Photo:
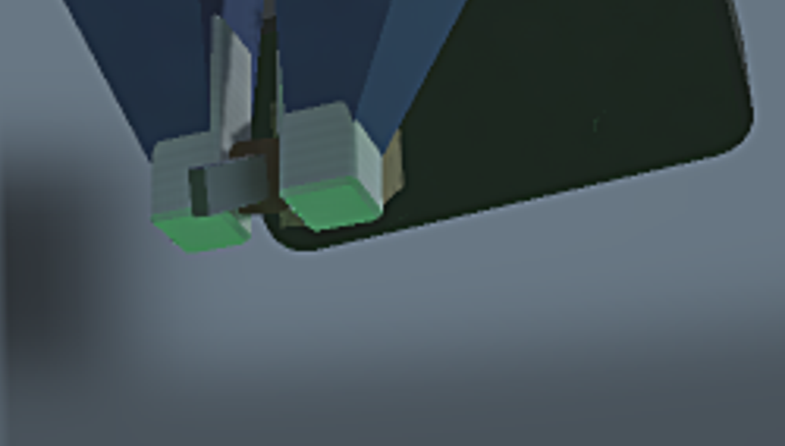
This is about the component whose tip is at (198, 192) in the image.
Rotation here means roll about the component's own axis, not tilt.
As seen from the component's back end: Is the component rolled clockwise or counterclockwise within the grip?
Counterclockwise
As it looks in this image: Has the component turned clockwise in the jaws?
Yes
